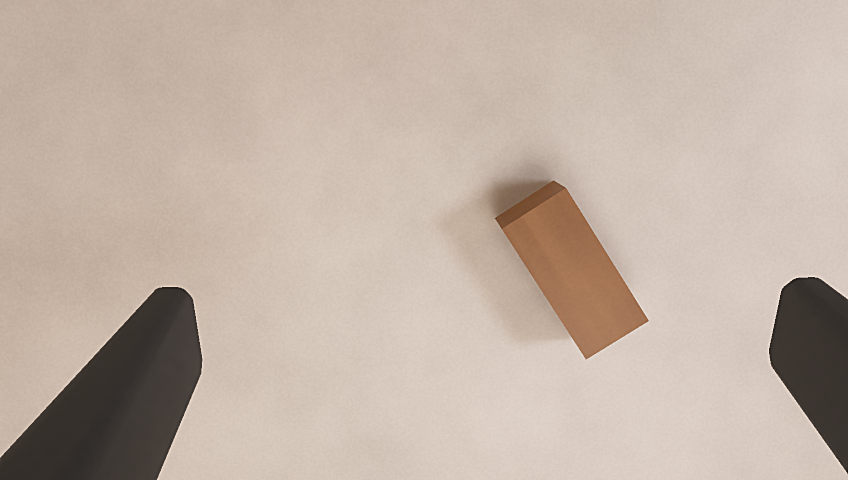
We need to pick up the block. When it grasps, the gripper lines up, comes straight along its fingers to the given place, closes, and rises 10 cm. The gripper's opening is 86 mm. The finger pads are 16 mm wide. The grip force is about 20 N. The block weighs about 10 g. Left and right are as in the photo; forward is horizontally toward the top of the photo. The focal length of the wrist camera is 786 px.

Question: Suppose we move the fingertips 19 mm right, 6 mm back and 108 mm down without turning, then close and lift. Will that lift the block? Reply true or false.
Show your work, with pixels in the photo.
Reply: Open fingertips: (367, 241) and (668, 237)
Their height above the table: 8 mm
Way in: clear.
The fingers overlap it by 14 mm from their tips.
Width at the pads: 28 mm
Once gripped, the pads press on it head-on.
Weight: about 10 g
Center of mass: (569, 267)
The pads can hold that.
Answer: true
